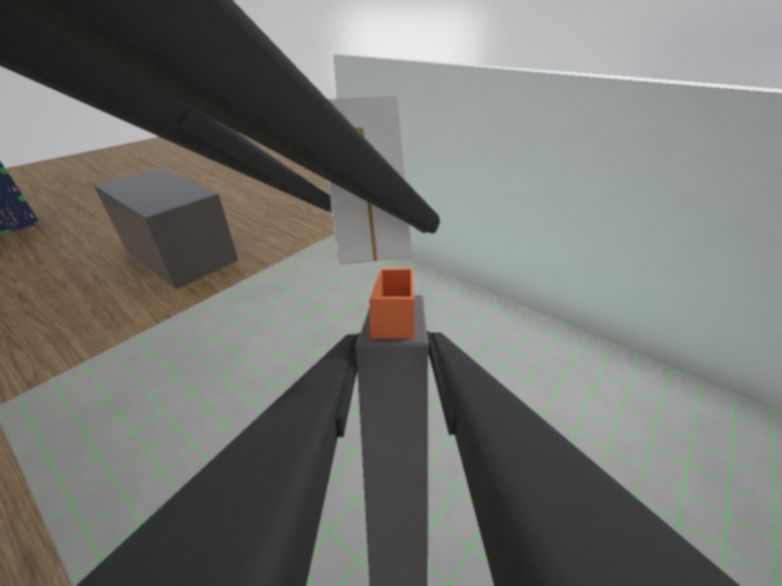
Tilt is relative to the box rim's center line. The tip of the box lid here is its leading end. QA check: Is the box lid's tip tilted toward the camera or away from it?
The tip is tilted 10° toward the camera.

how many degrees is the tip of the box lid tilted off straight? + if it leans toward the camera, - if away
+10°

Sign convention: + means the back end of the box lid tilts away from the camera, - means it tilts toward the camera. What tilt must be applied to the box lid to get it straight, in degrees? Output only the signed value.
-10

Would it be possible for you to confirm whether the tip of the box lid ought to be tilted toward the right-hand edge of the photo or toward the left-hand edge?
It ought to be tilted toward the left-hand edge.

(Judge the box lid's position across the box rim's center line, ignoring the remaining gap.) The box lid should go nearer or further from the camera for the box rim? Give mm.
Further, 8 mm.

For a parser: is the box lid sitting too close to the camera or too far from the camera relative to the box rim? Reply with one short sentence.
It is too close to the camera.

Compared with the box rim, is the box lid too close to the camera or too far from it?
Too close

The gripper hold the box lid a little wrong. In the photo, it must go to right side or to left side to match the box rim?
Right side
